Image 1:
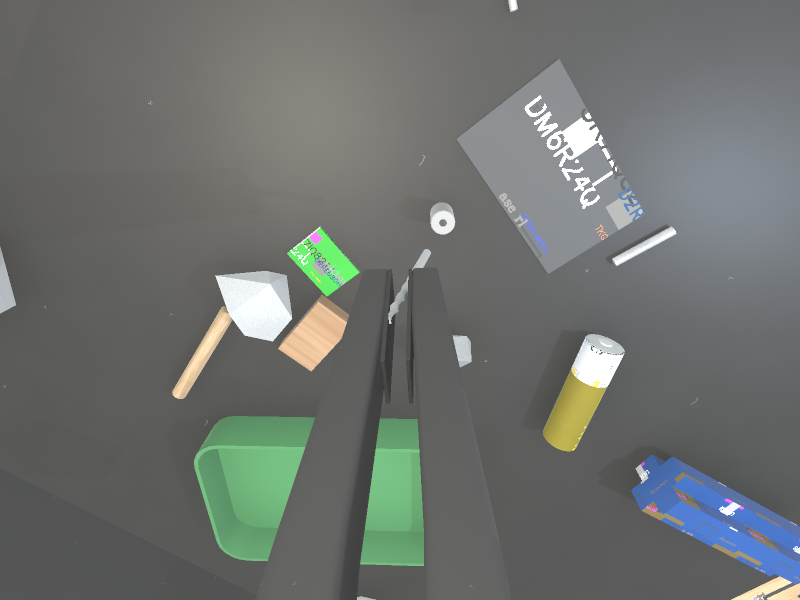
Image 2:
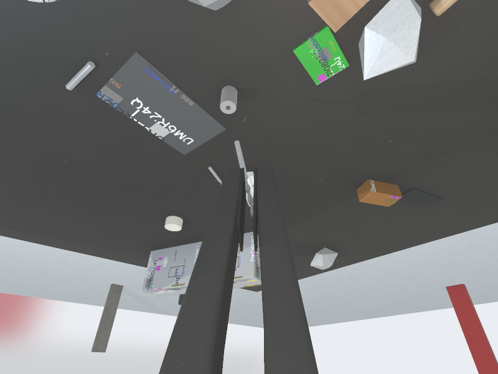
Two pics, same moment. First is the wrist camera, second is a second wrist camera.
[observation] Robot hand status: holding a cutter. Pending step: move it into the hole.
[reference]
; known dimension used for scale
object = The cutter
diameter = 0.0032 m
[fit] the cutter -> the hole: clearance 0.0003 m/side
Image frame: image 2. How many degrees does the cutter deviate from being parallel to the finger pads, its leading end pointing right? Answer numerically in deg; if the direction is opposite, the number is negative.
-12

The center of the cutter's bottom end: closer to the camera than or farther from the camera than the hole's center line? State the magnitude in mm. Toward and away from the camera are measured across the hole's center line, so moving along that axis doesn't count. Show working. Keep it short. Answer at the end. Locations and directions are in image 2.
Image 2: leading end at (236, 141), hole at (228, 107)
Image 1: leading end at (427, 252), hole at (443, 222)
Let g be the gap along the axis, d the offset away from image 2's camera, and s the offset to the right in image 2
s ≈ 7.4 mm
In image 2 it looks 19.7 mm out along the axis: 0.64 g + 0.77 d - 0.02 s = 19.7
In image 1 it looks 10.6 mm out along the axis: 0.28 g - 0.92 d - 0.29 s = 10.6
Solving: g = 34.9 mm, d = -3.2 mm
=> Closer, 3.2 mm

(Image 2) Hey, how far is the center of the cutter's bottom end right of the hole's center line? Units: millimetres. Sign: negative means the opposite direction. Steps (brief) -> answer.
Leading end at (236, 141), hole at (228, 107)
Gap along the axis ≈ 35.1 mm
Pushed straight in, it lands at (238, 105)
Its miss has a component of 10.6 px right
Scale that way ≈ 1.43 px/mm
Offset = 10.6 / 1.43 = 7.4 mm
=> 7.4

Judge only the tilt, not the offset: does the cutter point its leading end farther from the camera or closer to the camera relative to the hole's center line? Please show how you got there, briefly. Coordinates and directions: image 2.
Leading end at (236, 141)
30 mm back along its center line: (245, 179)
If it were straight, that would be at (234, 180)
The difference has a component of 1.4 px closer to the camera
At about 1.05 px/mm, that's 1.4 / 1.05 = 1.3 mm
Its back end leans asin(1.3 / 30) = 2° that way, so its leading end points farther from the camera
=> Farther

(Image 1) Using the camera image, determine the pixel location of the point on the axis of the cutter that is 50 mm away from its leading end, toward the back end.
(394, 309)

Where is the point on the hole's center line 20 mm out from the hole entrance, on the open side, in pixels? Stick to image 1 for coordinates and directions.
(444, 235)

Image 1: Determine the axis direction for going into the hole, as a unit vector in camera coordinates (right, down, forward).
[0.04, -0.43, 0.90]

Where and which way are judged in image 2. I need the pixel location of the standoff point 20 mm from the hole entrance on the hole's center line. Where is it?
(226, 127)

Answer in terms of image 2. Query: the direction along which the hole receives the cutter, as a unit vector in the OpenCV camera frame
[0.01, -0.82, 0.57]

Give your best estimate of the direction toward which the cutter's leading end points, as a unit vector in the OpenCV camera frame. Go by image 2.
[-0.20, -0.79, 0.58]

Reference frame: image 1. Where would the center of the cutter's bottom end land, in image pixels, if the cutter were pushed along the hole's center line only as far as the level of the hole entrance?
(426, 227)
